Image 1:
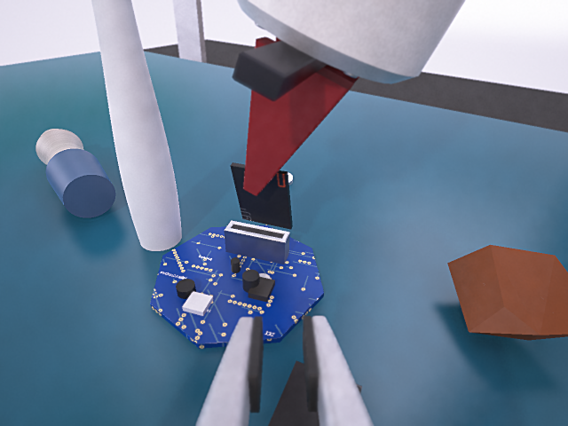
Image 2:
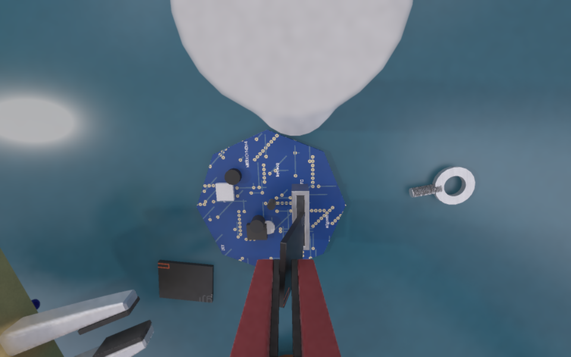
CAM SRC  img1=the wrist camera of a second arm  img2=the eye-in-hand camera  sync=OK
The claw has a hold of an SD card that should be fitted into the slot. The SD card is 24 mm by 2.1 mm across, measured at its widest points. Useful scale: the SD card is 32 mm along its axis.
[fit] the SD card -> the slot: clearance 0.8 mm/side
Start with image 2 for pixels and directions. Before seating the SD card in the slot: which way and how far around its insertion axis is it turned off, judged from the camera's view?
clockwise 3°
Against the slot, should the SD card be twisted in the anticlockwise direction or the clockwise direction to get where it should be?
anticlockwise
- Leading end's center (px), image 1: [267, 222]
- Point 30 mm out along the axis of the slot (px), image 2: [302, 255]
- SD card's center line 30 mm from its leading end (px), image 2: [283, 273]
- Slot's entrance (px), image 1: [256, 230]
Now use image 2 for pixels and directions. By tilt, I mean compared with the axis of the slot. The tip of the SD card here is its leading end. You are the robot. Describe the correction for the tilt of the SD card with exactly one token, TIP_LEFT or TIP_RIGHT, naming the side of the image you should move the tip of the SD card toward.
TIP_LEFT
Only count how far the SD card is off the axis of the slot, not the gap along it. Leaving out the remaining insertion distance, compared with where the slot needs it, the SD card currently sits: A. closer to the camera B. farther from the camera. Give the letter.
B
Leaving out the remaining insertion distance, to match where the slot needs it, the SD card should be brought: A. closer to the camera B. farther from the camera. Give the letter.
A
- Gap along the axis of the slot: 5.4 mm
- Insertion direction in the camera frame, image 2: [0.04, -0.23, 0.97]
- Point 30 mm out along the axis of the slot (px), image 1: [255, 173]
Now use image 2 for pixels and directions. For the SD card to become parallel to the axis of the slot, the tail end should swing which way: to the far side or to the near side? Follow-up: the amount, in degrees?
Far side, 3°
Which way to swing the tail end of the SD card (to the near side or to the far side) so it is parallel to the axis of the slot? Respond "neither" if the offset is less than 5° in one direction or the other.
neither
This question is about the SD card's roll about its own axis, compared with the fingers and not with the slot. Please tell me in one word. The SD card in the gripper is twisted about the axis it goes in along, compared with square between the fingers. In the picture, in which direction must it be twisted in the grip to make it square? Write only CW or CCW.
CCW
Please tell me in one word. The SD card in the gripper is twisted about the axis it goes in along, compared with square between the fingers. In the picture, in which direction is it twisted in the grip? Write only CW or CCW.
CW
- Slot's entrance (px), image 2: [300, 221]
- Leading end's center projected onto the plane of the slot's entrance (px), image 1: [267, 232]
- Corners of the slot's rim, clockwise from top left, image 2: [296, 196], [304, 195], [305, 246], [297, 246]
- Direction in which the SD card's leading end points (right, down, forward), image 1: [0.08, 0.70, 0.71]
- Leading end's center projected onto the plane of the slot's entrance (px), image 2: [301, 231]
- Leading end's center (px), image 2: [301, 236]
